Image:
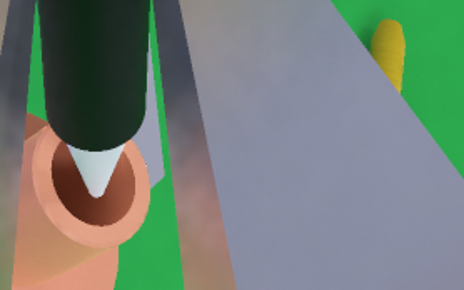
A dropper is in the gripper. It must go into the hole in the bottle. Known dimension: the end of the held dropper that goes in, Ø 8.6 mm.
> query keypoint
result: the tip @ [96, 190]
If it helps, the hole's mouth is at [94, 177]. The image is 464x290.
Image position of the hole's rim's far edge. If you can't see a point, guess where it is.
[127, 156]
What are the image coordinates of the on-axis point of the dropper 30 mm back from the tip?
[94, 47]
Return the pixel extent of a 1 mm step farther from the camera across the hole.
7.1
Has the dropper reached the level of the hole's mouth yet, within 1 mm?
yes
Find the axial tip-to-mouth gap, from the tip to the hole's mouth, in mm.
1 mm
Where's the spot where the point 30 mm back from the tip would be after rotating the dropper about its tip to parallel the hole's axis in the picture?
[245, 101]
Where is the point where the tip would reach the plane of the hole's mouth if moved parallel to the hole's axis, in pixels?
[92, 192]
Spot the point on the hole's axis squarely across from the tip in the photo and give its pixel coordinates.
[98, 174]
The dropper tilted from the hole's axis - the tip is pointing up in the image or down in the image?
down
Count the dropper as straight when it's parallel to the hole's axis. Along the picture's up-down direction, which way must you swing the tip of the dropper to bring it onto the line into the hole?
Upward
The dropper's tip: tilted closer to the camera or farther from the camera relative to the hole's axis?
farther
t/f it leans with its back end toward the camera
true
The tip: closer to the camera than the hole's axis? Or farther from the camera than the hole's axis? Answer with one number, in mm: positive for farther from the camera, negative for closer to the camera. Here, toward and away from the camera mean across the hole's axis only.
-1
